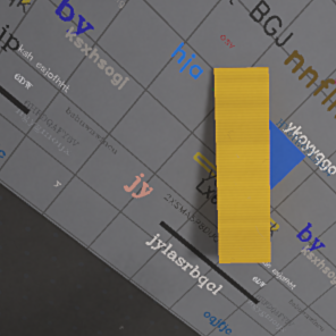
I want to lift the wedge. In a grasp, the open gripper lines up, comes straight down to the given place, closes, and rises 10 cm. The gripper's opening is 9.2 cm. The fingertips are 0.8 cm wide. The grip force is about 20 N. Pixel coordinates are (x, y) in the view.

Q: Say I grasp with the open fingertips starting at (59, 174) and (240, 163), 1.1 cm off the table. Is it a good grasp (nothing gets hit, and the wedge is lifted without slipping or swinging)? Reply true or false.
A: false
